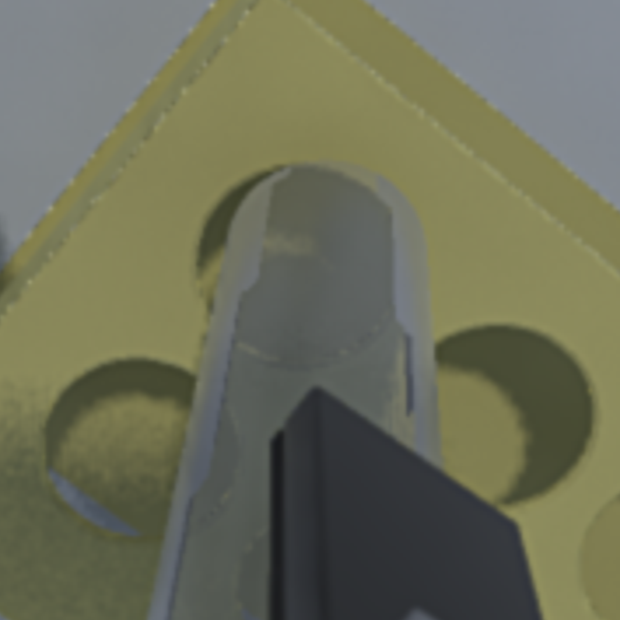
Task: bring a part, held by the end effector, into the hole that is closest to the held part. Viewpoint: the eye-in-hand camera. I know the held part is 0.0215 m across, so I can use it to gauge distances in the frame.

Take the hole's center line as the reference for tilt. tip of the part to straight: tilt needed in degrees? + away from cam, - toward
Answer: +2°
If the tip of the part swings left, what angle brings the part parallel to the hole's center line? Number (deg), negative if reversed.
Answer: 2
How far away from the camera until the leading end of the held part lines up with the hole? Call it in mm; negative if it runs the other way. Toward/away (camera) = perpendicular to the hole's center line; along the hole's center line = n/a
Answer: 4
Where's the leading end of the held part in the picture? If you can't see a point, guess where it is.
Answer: (326, 253)
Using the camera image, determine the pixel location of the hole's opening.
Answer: (298, 269)
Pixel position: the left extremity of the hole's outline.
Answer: (196, 269)
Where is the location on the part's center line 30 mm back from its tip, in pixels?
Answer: (319, 361)
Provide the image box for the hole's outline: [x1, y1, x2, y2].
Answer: [196, 169, 401, 365]
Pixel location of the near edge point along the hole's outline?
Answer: (298, 169)
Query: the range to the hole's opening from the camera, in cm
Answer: 22.0 cm
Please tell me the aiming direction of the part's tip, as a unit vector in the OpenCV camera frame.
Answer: [0.04, -0.40, 0.92]
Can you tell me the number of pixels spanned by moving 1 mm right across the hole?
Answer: 9.0
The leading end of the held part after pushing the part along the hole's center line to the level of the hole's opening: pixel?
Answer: (325, 233)
